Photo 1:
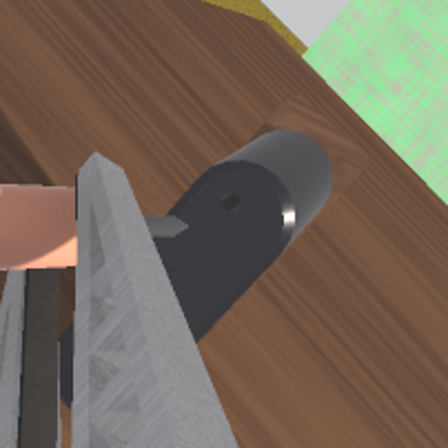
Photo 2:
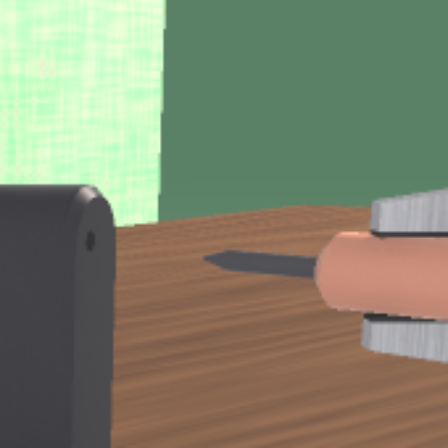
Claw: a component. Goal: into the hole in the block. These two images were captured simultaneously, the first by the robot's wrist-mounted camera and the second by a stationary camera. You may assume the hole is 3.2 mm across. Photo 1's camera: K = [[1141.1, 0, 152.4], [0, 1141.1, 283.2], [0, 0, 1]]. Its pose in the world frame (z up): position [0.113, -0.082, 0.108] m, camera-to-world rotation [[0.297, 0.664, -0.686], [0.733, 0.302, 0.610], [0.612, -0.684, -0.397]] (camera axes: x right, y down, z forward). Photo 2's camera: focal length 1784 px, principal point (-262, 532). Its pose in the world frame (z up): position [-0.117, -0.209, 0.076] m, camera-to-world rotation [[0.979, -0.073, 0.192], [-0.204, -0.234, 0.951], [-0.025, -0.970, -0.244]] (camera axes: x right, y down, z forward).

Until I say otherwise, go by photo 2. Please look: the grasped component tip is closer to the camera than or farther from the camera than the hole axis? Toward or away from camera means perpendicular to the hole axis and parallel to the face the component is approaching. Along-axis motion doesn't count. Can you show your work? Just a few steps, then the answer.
Photo 2: leading end at (203, 258), hole at (90, 241)
Photo 1: leading end at (186, 226), hole at (231, 202)
Let g be the gap along the axis, d the offset away from photo 2's camera, and s the offset downward in photo 2
s ≈ 1.9 mm
In photo 2 it looks 15.4 mm out along the axis: 0.93 g + 0.38 d = 15.4
In photo 1 it looks -1.2 mm across the axis (down is positive): 1.0 d + 0.07 s = -1.2
Solving: g = 17.1 mm, d = -1.3 mm
=> closer
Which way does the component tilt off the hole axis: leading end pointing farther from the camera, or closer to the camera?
farther
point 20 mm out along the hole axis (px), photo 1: (196, 229)
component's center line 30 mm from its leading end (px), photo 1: (65, 226)
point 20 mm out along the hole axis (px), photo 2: (227, 245)
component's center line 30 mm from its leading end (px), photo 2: (402, 275)
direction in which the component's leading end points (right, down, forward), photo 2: [-0.63, -0.19, 0.75]
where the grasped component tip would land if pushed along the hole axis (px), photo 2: (85, 254)
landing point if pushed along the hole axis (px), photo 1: (217, 203)
